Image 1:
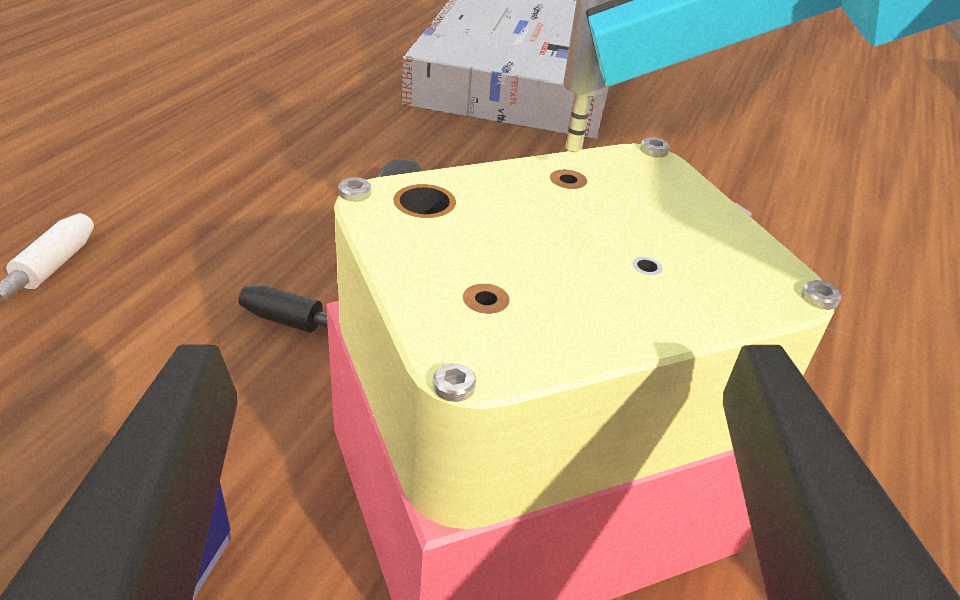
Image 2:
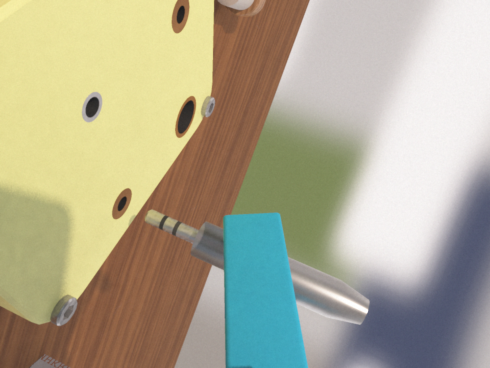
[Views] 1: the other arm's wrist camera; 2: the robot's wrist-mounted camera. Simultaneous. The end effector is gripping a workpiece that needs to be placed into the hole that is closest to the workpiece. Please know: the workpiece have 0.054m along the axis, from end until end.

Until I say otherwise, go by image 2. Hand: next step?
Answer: It's lined up and straight, so guide it straight in.
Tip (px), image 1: [573, 149]
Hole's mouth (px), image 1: [568, 179]
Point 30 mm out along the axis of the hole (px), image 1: [592, 42]
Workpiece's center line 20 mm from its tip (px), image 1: [589, 57]
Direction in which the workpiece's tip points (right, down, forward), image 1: [-0.08, 0.77, 0.63]
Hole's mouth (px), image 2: [122, 203]
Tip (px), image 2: [147, 215]
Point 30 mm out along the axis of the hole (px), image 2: [234, 252]
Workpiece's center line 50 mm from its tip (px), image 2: [346, 304]
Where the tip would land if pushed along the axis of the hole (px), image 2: [122, 204]
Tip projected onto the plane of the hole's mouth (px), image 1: [568, 178]
